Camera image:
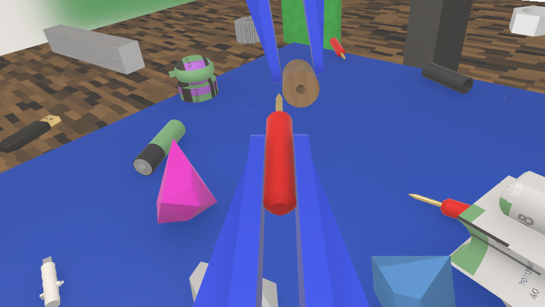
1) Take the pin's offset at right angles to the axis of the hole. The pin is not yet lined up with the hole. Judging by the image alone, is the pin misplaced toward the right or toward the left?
Toward the left
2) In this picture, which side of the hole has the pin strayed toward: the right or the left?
It has strayed toward the left.
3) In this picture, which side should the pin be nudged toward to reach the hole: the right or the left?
It should be nudged toward the right.
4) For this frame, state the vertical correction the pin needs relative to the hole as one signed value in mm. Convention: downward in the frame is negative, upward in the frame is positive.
-1 mm
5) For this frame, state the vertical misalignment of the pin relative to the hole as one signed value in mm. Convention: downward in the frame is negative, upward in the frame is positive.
+1 mm
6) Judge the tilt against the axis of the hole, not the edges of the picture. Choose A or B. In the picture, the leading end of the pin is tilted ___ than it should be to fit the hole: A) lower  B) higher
B
